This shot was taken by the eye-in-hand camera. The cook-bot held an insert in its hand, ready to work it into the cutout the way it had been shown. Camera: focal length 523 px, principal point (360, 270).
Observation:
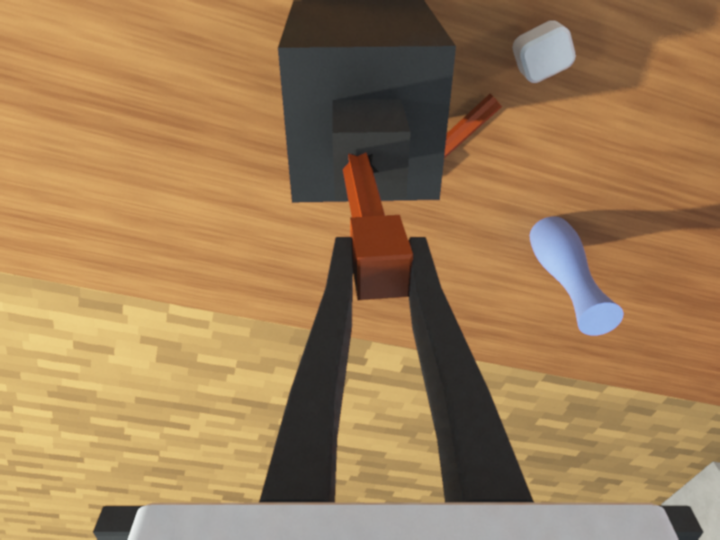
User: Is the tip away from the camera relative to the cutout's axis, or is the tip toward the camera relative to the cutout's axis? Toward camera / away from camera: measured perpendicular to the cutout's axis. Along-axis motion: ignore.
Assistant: Toward

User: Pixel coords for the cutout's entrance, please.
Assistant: (362, 167)

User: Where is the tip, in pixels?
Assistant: (357, 164)

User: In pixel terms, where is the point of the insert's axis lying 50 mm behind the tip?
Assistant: (370, 221)

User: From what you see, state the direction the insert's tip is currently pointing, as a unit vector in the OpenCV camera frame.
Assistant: [-0.11, -0.60, 0.79]

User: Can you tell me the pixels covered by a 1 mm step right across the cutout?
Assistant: 2.1

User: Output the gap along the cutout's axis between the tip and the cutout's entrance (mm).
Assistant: 2 mm

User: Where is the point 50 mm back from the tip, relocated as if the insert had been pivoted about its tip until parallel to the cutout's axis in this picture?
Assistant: (361, 222)
